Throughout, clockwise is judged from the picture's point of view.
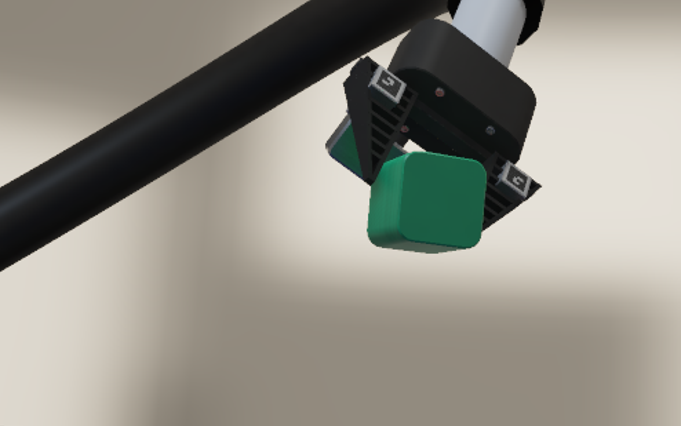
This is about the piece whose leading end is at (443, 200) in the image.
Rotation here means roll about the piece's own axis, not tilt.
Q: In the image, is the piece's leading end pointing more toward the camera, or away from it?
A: toward

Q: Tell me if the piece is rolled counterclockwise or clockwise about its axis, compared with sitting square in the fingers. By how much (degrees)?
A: 26 deg counterclockwise
